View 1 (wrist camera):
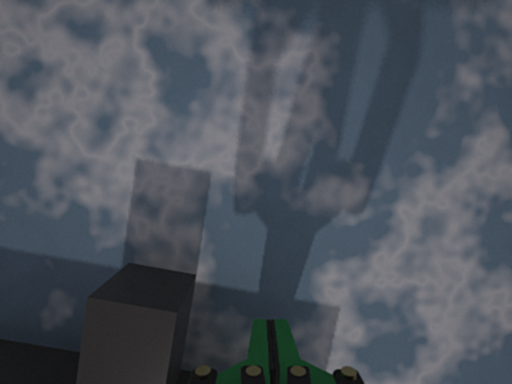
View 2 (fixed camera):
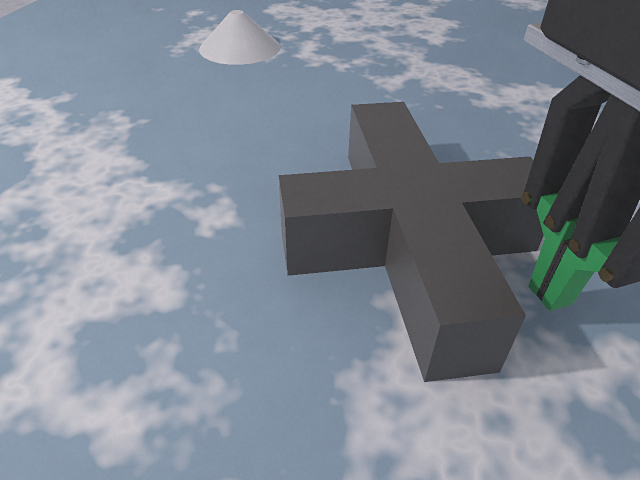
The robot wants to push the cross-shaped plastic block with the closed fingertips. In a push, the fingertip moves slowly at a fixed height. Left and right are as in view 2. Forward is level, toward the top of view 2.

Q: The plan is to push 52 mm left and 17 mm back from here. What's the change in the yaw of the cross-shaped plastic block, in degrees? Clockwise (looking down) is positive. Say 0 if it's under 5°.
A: 21
